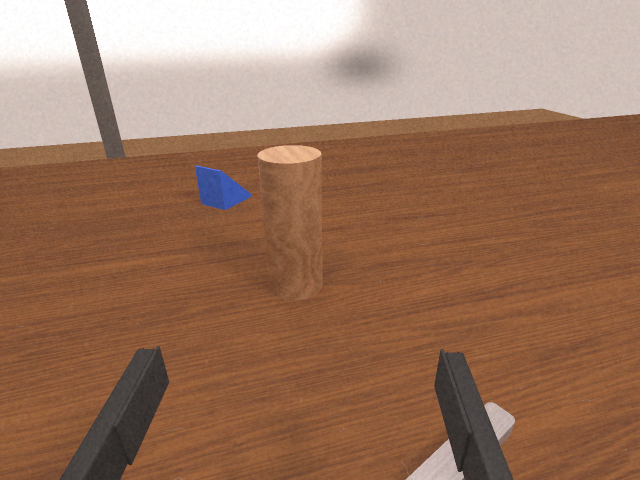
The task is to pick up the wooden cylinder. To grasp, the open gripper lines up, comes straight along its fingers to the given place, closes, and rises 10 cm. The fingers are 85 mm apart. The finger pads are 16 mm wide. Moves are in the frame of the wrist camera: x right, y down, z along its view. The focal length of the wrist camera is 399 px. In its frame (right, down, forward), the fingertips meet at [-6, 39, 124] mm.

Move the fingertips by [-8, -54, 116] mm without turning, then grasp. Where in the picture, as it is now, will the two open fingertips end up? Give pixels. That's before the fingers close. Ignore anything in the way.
[226, 214] and [367, 215]

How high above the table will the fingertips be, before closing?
64 mm

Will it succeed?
No

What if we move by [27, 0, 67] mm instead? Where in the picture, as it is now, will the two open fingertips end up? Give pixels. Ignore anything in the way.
[274, 321] and [451, 322]

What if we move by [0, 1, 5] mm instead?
[170, 363] and [432, 367]

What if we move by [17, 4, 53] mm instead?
[249, 336] and [441, 338]

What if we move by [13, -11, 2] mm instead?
[207, 328] and [474, 331]
